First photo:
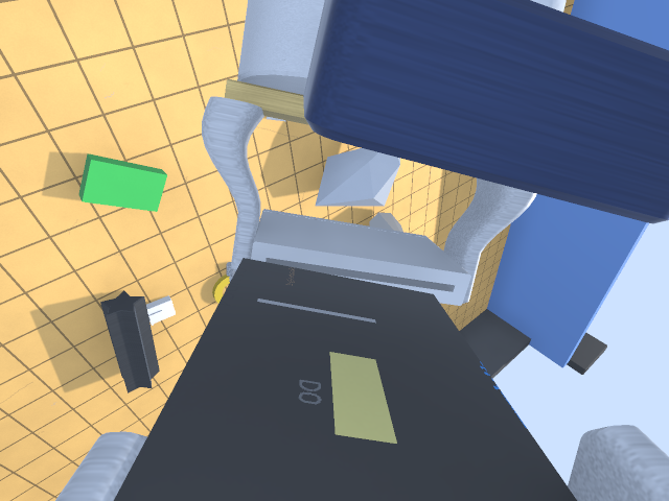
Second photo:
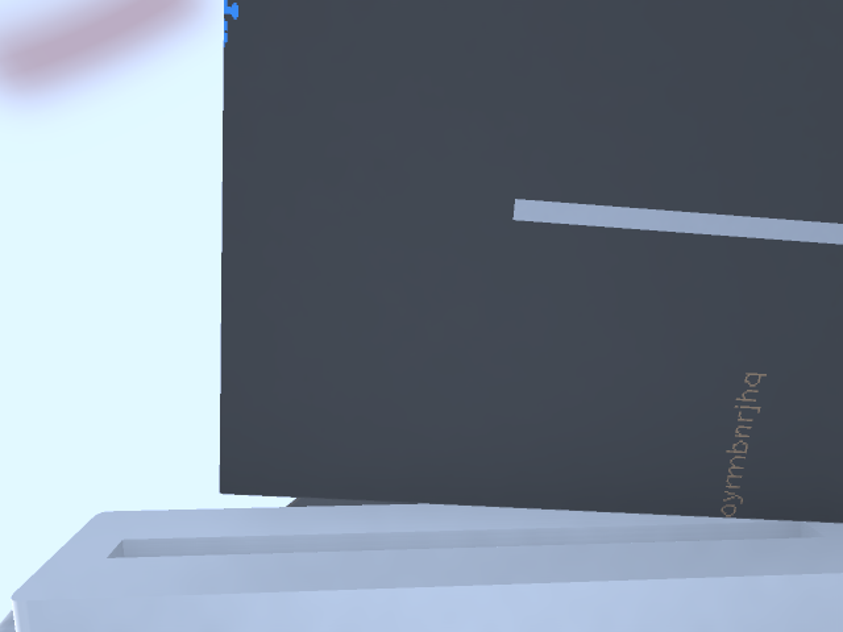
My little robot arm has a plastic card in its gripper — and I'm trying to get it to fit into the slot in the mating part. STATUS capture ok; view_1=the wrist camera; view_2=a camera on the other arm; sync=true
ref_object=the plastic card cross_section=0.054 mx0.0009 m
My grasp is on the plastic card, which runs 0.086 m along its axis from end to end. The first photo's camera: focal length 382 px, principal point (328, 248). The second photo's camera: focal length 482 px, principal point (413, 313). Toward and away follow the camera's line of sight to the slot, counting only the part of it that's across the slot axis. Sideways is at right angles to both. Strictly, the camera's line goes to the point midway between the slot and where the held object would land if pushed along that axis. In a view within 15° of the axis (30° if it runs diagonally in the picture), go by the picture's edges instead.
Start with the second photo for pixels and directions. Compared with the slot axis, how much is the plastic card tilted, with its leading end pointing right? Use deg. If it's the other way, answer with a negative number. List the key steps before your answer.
Leading end at (561, 508)
30 mm back along its center line: (611, 118)
If it were straight, that would be at (585, 117)
The difference has a component of 27.0 px right
At about 14.97 px/mm, that's 27.0 / 14.97 = 1.8 mm
Its rear end leans asin(1.8 / 30) = 3° that way, so its leading end points left
Answer: -3

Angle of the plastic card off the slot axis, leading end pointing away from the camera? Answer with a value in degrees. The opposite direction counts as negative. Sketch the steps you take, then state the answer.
Leading end at (561, 508)
30 mm back along its center line: (611, 118)
If it were straight, that would be at (585, 117)
The difference has a component of 1.9 px farther from the camera
At about 3.86 px/mm, that's 1.9 / 3.86 = 0.5 mm
Its rear end leans asin(0.5 / 30) = 1° that way, so its leading end points closer to the camera
Answer: -1

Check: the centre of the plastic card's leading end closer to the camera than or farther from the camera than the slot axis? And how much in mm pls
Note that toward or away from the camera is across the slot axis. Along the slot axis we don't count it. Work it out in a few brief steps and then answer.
The second photo: leading end at (561, 508), slot at (479, 538)
The first photo: leading end at (340, 277), slot at (363, 275)
Let g be the gap along the axis, d the offset away from the second photo's camera, and s the offset to the right in the second photo
s ≈ 6.2 mm
In the second photo it looks 2.8 mm out along the axis: 0.83 g + 0.55 d - 0.05 s = 2.8
In the first photo it looks -6.1 mm across the axis (right is positive): -0.8 d - 0.6 s = -6.1
Solving: g = 1.8 mm, d = 3.0 mm
Answer: Farther, 3.0 mm

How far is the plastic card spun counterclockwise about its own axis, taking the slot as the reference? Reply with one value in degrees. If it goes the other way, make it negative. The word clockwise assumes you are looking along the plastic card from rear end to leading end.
-1
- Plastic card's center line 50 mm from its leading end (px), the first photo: (361, 402)
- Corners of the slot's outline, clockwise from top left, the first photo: (267, 257), (454, 285), (452, 292), (265, 265)
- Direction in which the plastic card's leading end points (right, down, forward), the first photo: [-0.03, -0.31, 0.95]
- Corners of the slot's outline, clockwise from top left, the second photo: (125, 539), (800, 521), (823, 537), (109, 558)
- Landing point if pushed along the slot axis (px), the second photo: (560, 529)
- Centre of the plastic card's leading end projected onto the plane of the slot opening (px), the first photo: (339, 275)
